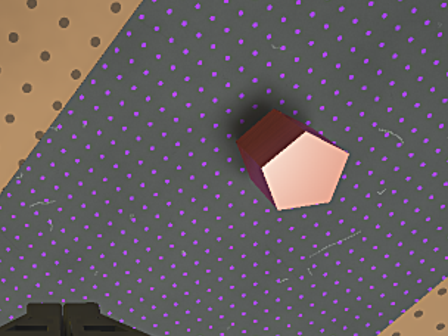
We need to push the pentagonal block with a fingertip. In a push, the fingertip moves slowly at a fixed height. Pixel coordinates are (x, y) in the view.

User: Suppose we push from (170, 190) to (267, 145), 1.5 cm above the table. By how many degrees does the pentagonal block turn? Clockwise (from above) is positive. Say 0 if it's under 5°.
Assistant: 28
